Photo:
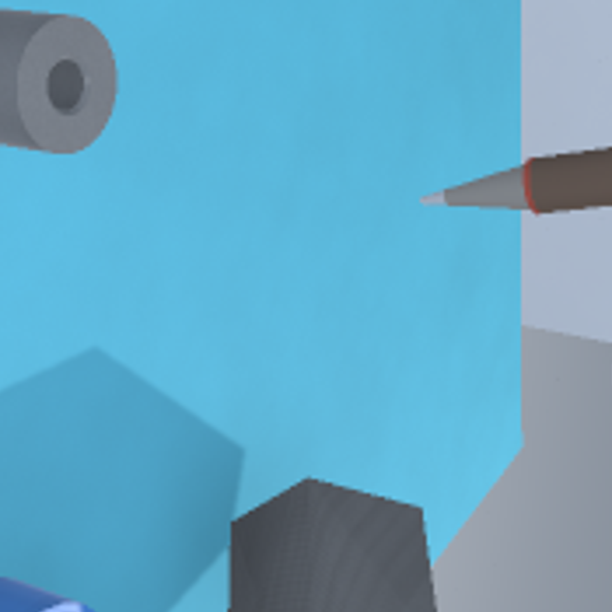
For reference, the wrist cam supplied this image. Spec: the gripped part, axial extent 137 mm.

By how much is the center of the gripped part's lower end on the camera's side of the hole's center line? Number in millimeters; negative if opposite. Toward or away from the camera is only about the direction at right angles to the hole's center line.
-5
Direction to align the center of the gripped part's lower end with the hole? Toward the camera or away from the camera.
Toward
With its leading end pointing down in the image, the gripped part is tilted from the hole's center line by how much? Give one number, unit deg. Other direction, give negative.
14.4
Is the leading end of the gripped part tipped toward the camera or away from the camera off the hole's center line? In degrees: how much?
Toward, 0.3 deg
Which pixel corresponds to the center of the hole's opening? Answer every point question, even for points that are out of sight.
(69, 85)
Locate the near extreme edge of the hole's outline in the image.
(51, 82)
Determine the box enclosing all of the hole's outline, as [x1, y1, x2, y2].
[50, 59, 87, 110]
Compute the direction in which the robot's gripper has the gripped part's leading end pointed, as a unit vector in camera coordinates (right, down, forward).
[-0.91, 0.11, 0.40]
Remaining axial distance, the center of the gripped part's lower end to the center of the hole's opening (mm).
64 mm
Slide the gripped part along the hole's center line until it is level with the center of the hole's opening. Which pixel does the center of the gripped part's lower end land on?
(82, 148)
